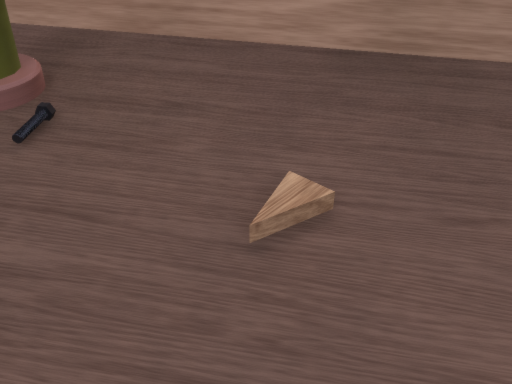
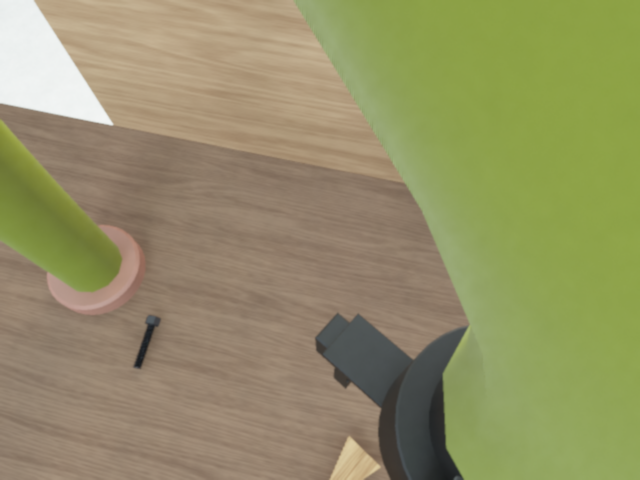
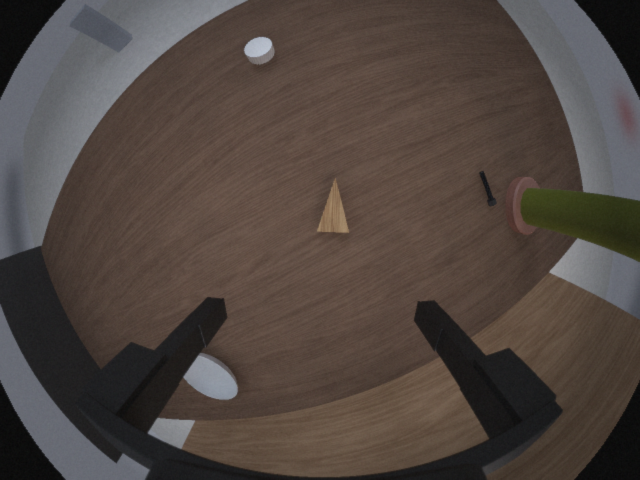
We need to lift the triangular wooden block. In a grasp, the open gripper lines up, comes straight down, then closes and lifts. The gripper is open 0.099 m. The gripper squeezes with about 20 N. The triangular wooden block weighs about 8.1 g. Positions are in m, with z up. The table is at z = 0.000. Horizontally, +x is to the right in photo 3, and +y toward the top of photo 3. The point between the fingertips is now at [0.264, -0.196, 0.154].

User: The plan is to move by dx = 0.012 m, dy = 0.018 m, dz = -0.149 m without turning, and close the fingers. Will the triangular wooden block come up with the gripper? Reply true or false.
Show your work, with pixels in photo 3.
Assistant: Open fingertips: [289, 228] and [375, 229]
Their height above the table: 0.006 m
Way in: clear.
The fingers overlap it by 0.007 m from their tips.
Width at the pads: 0.034 m
Once gripped, the pads press on it head-on.
Weight: about 8.1 g
Center of mass: [333, 213], 0.017 m horizontally from the middle of where it's gripped
The pads can hold that.
Answer: true

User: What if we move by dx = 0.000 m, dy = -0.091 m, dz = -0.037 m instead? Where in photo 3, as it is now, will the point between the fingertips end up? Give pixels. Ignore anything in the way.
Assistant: [320, 380]

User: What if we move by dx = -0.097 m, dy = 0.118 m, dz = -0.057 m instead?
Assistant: [197, 123]

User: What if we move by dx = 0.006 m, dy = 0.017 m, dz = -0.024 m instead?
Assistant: [331, 265]

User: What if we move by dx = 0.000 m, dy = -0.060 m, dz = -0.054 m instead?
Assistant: [321, 340]

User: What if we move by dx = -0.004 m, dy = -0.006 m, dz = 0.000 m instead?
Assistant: [313, 323]

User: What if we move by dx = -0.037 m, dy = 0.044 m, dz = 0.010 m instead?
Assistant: [229, 228]

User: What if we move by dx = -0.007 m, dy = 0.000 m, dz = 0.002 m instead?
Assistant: [305, 316]

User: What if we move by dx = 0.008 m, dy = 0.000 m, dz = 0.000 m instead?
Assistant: [337, 314]
